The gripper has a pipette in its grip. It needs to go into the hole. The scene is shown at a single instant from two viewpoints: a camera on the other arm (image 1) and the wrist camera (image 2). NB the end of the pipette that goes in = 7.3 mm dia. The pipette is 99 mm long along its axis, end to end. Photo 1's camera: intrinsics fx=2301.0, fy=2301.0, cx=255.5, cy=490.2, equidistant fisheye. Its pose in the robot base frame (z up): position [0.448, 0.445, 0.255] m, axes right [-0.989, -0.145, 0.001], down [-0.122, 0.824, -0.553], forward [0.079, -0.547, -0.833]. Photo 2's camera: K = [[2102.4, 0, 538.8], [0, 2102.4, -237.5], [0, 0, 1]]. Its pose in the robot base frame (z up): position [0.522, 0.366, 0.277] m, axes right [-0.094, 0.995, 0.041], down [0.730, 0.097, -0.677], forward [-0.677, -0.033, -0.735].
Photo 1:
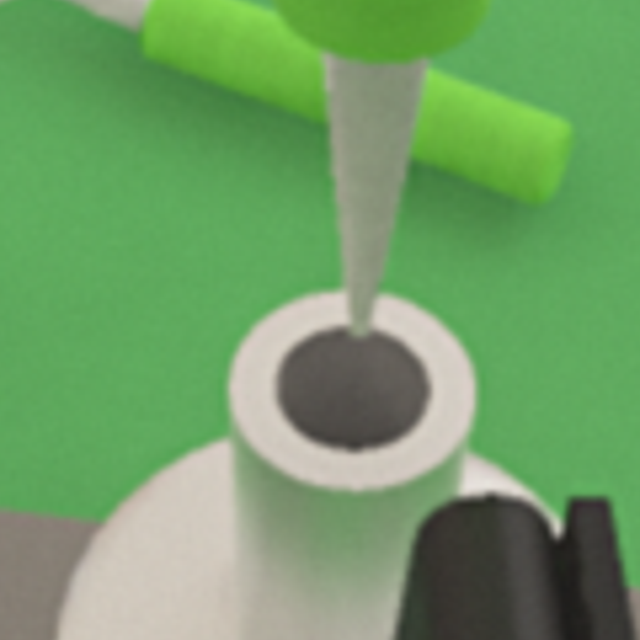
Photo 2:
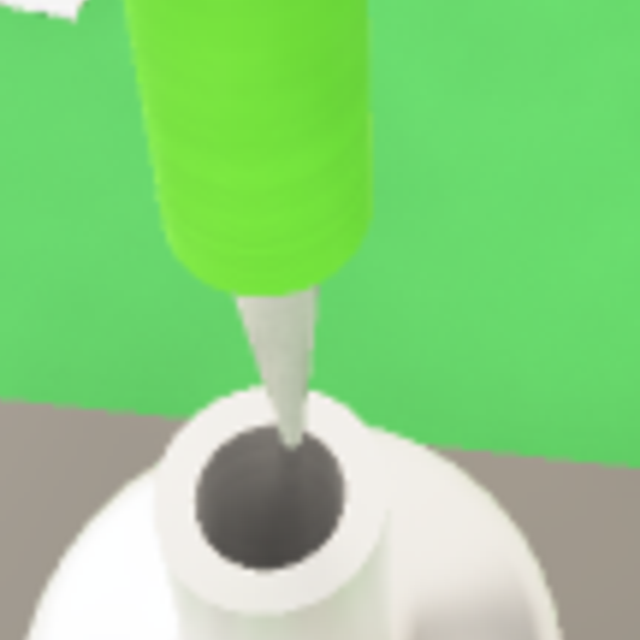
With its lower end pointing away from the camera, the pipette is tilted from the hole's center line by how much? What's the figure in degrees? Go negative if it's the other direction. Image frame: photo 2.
0.0
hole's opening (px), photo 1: (352, 387)
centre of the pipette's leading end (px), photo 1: (359, 328)
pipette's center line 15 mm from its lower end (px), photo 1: (368, 187)
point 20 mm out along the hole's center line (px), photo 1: (363, 210)
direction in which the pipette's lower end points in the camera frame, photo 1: [0.00, 0.55, 0.83]
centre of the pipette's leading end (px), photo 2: (292, 437)
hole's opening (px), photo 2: (270, 495)
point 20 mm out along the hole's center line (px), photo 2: (255, 375)
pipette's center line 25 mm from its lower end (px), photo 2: (275, 267)
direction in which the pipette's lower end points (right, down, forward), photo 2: [-0.04, 0.68, 0.73]
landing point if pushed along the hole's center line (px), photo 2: (298, 493)
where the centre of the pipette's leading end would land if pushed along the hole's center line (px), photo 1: (354, 411)
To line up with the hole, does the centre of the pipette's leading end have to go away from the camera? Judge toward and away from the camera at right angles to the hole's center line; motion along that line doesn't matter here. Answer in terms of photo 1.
yes
